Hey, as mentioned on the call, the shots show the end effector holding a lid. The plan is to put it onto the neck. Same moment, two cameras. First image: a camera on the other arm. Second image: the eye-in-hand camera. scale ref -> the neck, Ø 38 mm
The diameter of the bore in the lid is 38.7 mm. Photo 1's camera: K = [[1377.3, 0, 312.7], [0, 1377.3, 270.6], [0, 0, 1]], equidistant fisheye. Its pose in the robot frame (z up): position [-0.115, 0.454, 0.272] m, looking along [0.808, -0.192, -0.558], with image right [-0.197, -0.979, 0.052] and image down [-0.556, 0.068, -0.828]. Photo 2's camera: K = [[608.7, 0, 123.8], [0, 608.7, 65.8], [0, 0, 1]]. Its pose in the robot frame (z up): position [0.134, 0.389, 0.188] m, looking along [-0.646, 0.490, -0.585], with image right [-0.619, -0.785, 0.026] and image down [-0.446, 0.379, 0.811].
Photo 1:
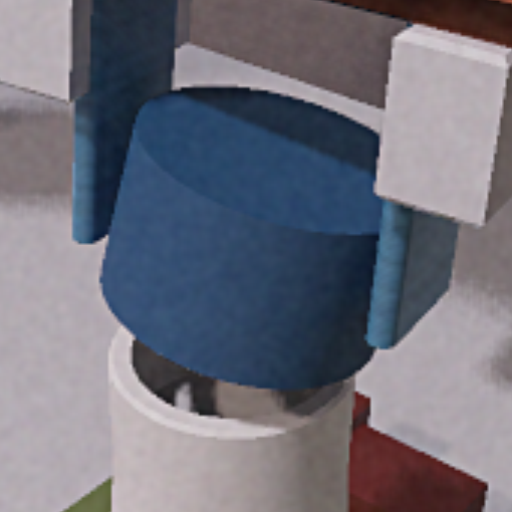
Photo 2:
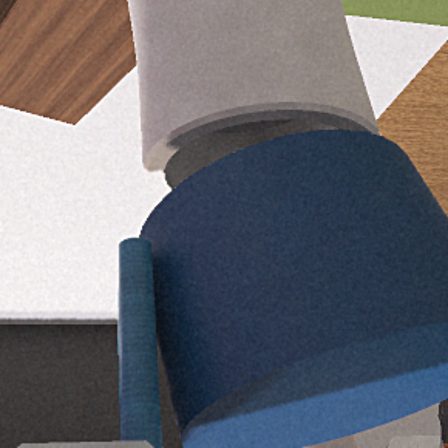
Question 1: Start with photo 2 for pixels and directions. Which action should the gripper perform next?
Tilt the lid's back end 11 degrees to the left and 7 degrees further from the camera, pivoting on its leading end. Move the lid 0.8 mm to the left and 0.8 mm further from the camera. Then guide it straight on.

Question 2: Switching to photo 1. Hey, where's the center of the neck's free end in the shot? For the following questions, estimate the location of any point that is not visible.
(232, 352)

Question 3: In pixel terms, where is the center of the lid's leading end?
(240, 303)

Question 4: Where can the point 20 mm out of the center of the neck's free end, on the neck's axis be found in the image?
(235, 242)

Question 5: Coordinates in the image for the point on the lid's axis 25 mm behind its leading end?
(283, 156)

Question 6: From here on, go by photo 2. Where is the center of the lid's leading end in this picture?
(274, 219)

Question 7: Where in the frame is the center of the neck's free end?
(260, 169)

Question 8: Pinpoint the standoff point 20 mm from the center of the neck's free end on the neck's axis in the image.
(282, 296)

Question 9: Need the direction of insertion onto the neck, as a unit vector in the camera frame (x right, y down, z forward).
[-0.03, -0.81, 0.58]

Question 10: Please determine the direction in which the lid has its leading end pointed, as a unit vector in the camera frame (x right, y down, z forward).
[-0.19, -0.69, 0.70]

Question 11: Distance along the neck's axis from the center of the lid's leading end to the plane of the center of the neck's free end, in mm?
8.9 mm

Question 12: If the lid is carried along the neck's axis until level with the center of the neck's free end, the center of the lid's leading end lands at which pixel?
(264, 166)

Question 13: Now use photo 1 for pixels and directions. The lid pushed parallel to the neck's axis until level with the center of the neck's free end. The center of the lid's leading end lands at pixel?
(239, 350)

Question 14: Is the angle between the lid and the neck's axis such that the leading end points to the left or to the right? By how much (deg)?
left, 13 degrees

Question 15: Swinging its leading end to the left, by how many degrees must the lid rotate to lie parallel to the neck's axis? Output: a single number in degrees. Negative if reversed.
-13

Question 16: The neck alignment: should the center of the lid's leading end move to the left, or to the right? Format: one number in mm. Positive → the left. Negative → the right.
0.9

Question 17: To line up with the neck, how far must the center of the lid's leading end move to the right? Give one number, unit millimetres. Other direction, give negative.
-0.9
